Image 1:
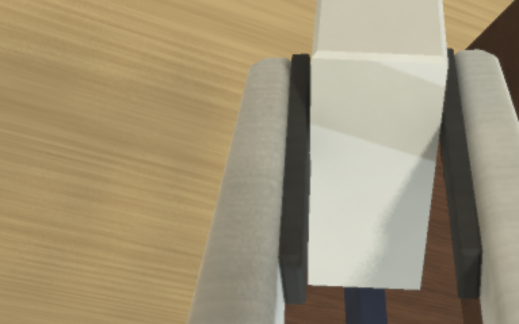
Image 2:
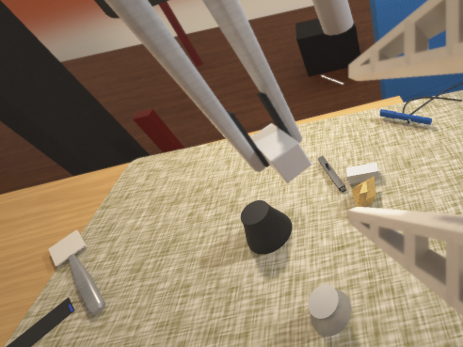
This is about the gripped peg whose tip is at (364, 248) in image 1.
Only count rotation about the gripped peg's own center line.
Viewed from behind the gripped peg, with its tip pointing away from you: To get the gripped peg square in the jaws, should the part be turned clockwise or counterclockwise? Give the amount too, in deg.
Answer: Counterclockwise, 1.7 degrees
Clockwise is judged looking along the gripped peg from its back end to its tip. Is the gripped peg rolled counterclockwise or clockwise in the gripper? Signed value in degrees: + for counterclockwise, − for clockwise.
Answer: -1.7
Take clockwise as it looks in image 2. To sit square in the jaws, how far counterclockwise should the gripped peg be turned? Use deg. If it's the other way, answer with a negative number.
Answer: -1.7
